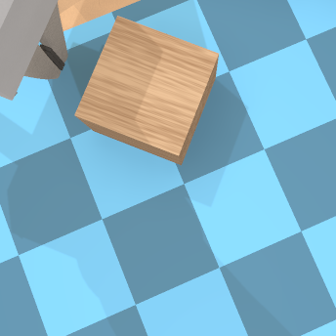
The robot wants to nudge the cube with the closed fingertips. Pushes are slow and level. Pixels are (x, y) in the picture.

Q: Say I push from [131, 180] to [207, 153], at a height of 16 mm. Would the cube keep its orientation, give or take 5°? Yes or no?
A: No
